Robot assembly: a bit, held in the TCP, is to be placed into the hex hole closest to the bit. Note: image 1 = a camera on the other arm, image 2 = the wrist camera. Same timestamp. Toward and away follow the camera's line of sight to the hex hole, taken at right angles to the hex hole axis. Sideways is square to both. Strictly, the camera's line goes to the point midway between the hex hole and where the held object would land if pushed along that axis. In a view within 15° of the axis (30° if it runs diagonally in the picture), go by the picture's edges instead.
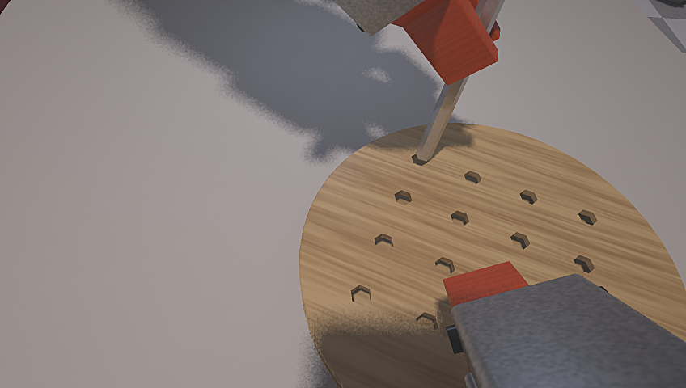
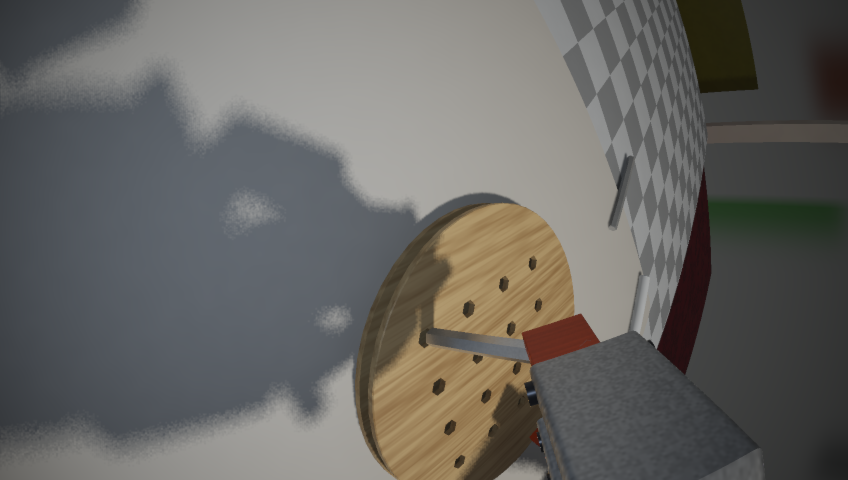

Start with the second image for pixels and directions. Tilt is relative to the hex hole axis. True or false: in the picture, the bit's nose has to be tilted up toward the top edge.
True
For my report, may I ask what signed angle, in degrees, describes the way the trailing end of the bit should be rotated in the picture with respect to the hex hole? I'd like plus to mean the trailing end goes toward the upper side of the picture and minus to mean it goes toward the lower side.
-6°
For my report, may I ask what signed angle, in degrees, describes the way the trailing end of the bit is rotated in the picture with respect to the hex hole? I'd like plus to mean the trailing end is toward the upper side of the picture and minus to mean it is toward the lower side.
+6°
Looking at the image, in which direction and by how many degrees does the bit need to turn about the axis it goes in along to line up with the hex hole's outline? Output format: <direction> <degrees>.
clockwise 8
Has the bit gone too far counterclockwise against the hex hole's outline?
Yes
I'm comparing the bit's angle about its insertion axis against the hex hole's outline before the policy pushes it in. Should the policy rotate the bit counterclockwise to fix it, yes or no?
No.
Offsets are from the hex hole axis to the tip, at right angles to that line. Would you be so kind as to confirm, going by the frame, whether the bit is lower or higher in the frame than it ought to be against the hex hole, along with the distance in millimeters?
Higher, 1.1 mm
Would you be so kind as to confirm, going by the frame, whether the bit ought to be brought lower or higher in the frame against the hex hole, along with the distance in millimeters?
Lower, 1.1 mm
